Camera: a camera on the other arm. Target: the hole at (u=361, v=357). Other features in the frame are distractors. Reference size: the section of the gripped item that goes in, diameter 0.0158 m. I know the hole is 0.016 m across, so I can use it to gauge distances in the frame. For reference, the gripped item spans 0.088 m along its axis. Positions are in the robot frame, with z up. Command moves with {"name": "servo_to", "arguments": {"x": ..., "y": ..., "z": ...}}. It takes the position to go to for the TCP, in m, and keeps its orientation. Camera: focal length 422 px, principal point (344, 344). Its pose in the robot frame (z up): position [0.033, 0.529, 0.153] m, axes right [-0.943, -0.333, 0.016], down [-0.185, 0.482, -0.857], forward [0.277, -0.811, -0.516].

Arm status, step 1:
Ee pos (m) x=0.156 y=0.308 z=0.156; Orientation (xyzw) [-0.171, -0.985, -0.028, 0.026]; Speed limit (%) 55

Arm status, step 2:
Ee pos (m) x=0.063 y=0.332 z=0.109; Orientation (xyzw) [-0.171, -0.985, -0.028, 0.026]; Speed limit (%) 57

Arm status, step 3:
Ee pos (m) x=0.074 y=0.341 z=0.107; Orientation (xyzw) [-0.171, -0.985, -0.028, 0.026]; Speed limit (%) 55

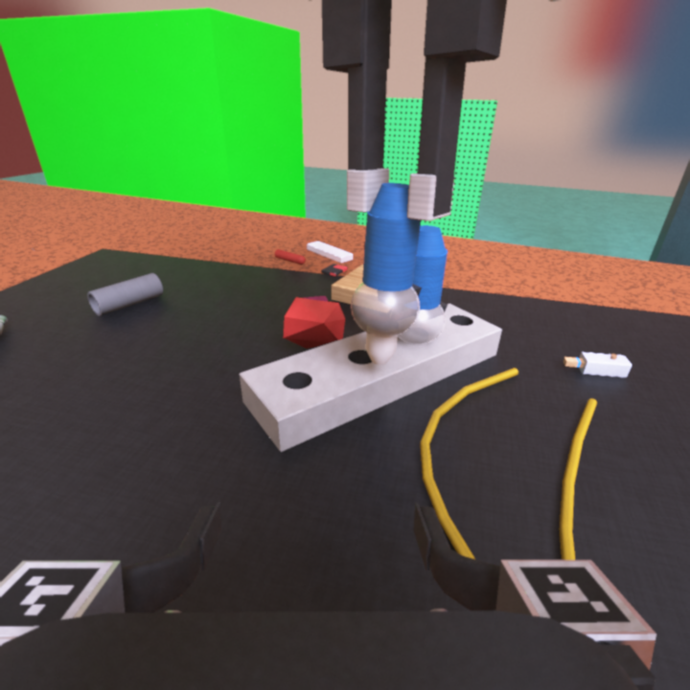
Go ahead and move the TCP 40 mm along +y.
{"name": "servo_to", "arguments": {"x": 0.074, "y": 0.381, "z": 0.107}}

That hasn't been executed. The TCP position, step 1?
x=0.156 y=0.308 z=0.156
